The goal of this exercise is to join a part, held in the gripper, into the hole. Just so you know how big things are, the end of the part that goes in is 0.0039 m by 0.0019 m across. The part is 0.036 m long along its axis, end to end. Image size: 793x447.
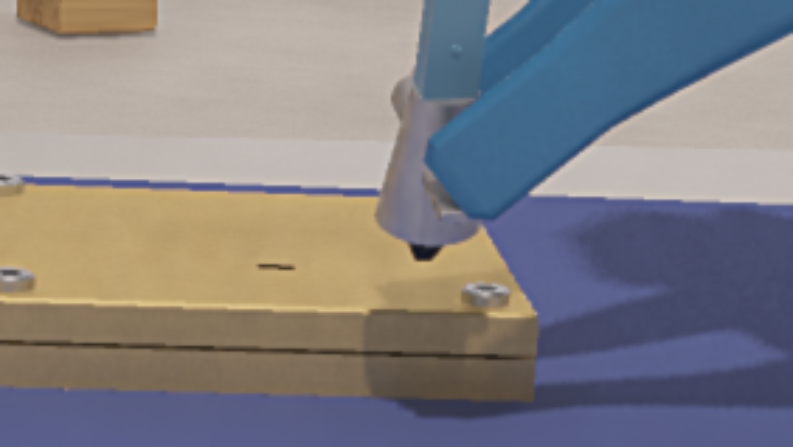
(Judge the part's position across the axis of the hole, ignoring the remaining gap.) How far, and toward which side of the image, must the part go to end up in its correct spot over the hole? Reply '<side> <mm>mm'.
left 16.6mm
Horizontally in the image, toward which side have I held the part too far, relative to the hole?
The right.
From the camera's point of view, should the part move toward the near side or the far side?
Toward the far side.
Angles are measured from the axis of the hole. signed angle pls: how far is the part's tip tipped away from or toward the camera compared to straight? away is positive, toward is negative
+20.5°
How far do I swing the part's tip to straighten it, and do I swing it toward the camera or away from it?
20.5°, toward the camera
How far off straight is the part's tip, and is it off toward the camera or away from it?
20.5°, away from the camera
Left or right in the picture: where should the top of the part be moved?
Left
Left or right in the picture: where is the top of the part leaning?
Right
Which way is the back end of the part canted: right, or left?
It's canted right.
